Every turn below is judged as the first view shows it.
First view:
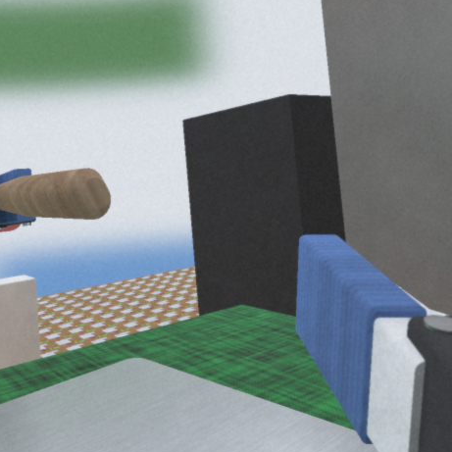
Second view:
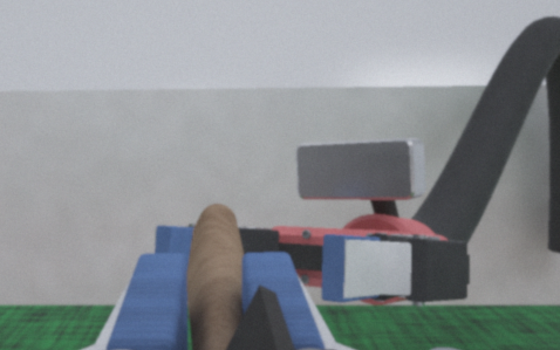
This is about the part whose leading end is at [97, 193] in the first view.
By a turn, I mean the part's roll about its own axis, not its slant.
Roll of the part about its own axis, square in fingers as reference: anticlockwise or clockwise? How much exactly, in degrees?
Anticlockwise, 27 degrees
